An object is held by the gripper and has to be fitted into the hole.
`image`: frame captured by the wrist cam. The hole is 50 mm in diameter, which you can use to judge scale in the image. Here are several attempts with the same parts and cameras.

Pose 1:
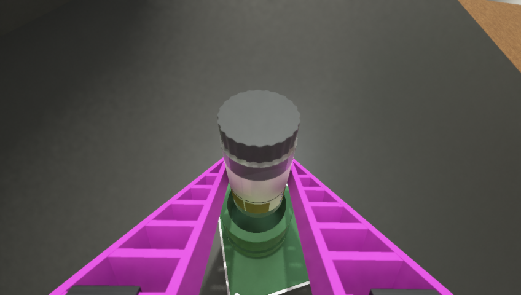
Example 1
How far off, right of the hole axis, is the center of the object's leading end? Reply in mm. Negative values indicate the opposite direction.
1

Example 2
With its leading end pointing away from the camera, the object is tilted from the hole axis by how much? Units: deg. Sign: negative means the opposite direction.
0

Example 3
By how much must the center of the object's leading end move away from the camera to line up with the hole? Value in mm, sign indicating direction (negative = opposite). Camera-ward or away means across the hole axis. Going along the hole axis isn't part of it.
-2

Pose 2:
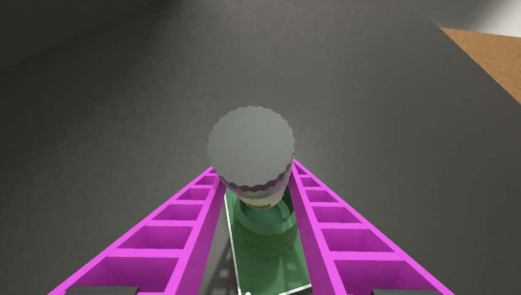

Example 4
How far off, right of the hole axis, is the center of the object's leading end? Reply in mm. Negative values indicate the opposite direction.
-6

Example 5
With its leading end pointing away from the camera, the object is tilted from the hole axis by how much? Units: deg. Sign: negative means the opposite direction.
22

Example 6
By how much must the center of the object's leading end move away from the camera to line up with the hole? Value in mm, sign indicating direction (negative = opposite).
-2

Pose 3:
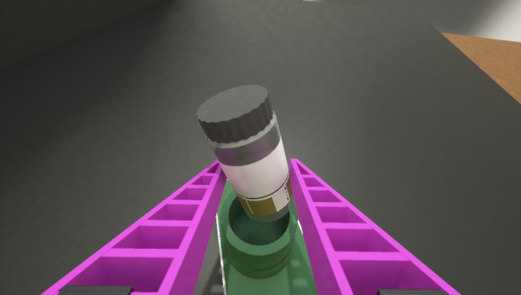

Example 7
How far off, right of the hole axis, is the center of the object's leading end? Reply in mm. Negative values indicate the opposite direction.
7

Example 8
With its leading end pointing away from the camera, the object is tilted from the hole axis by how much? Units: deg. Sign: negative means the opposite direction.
-4

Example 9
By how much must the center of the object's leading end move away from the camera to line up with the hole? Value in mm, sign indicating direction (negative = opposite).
-4

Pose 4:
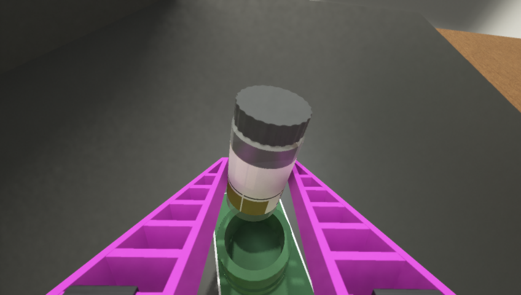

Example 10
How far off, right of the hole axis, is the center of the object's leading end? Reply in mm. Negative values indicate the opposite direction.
-2

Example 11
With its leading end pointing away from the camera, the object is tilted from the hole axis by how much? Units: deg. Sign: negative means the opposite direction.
-3

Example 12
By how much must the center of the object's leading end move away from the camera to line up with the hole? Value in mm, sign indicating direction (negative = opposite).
-18

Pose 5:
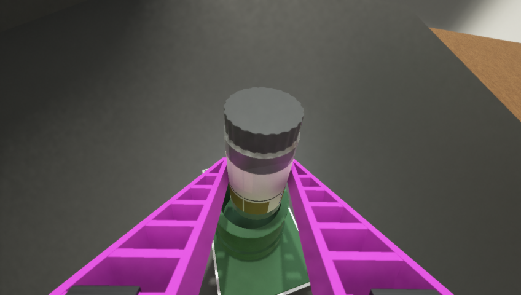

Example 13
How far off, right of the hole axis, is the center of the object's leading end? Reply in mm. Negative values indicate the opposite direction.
4

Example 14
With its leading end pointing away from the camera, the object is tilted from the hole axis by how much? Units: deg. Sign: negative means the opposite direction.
0

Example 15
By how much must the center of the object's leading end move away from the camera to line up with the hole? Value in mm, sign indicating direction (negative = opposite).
1

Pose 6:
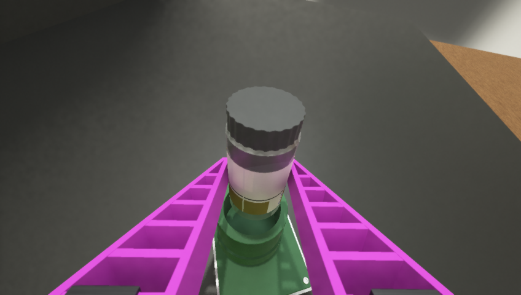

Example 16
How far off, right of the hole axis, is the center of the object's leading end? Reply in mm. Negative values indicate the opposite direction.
2

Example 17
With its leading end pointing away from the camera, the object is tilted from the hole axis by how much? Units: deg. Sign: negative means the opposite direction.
0

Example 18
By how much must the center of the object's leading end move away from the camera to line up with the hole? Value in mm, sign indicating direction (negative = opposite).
2

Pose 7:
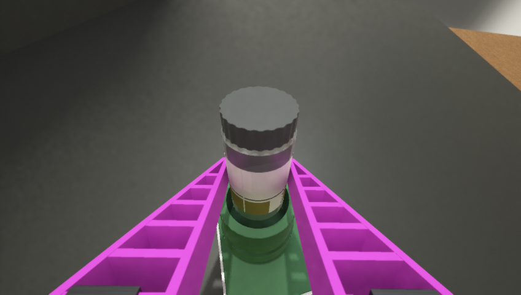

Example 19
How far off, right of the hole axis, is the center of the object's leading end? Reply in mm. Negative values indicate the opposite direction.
0

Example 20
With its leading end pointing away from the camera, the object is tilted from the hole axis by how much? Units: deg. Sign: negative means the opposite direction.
0

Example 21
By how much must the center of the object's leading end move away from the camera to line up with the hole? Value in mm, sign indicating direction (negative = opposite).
0

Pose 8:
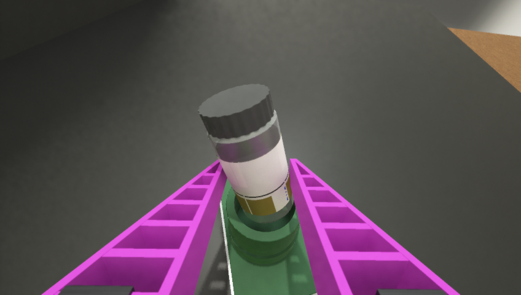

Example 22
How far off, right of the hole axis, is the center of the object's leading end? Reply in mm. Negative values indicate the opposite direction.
2

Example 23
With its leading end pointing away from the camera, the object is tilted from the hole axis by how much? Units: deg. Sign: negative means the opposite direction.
-8

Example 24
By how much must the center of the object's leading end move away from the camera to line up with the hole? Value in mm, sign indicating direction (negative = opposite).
4
